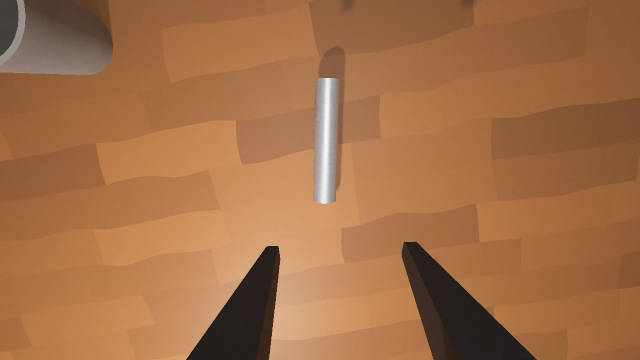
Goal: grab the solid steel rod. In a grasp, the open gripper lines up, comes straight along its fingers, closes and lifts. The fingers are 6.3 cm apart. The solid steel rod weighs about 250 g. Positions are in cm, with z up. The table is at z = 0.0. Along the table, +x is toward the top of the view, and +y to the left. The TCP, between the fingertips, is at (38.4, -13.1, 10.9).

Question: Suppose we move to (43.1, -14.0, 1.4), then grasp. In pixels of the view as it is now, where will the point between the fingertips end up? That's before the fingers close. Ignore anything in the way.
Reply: (342, 143)

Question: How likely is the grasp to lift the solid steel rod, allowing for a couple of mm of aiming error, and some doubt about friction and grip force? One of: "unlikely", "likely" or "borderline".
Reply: borderline

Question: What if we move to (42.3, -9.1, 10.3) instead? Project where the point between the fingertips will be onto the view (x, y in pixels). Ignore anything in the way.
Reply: (261, 172)

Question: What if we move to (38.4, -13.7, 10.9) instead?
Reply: (351, 250)

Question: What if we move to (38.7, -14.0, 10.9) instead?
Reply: (357, 243)

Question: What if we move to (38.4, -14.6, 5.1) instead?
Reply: (354, 212)
